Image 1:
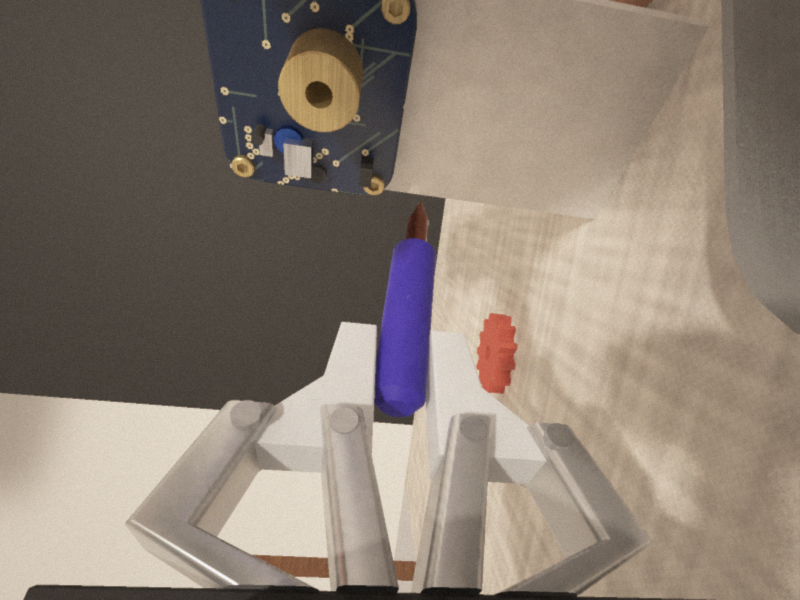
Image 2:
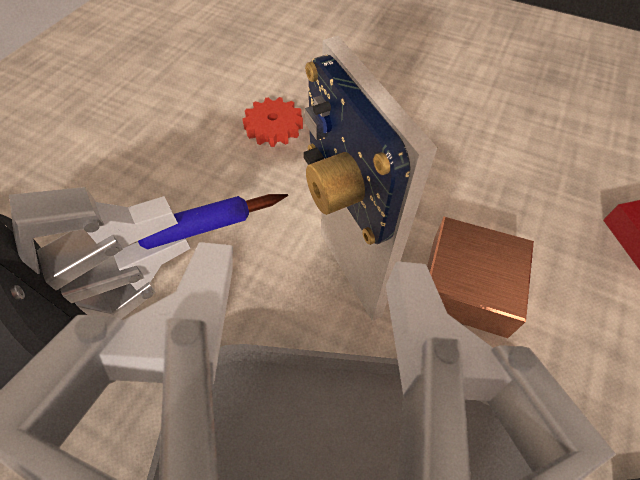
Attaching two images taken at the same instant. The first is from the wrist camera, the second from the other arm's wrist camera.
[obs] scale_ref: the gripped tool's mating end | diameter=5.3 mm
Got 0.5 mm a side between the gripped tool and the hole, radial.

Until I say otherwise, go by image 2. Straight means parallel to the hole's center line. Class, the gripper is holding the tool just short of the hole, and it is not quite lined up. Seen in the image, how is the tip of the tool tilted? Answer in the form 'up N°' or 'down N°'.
down 4°

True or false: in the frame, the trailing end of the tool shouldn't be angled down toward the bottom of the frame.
False

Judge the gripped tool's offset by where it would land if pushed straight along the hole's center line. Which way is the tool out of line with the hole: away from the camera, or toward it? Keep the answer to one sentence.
It is out of line away from the camera.

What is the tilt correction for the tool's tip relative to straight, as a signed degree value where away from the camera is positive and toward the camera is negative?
-3°

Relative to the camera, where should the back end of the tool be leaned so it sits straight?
Away from the camera

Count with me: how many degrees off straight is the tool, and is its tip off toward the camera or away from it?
3 degrees, away from the camera.
